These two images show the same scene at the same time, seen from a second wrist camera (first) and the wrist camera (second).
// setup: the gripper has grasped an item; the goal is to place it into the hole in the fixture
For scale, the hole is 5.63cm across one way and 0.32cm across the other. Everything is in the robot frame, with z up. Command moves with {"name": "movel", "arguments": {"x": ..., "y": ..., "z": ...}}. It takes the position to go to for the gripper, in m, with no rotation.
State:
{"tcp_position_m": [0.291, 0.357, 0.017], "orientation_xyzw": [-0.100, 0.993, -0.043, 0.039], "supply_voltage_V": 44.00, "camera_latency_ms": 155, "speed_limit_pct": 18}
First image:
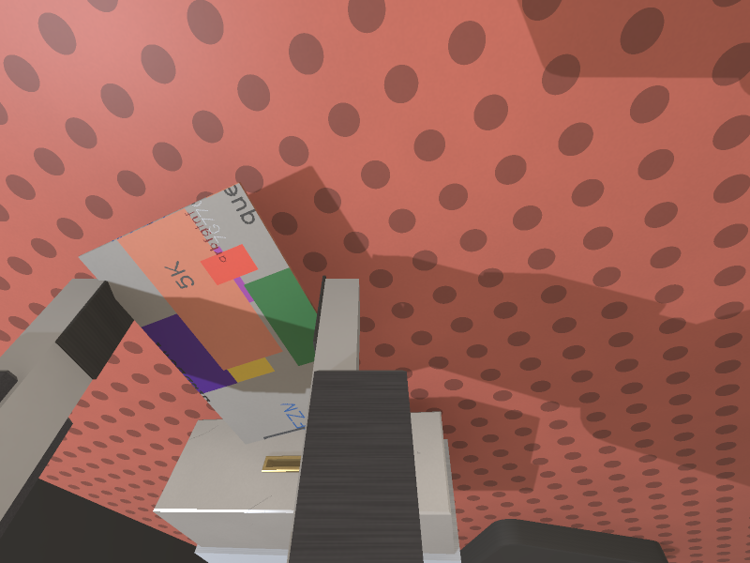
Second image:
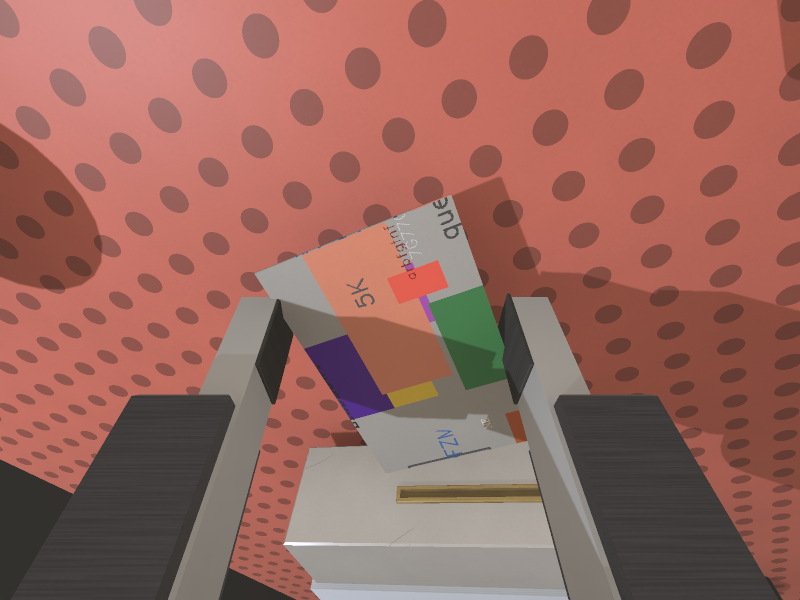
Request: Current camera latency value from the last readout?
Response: 155 ms
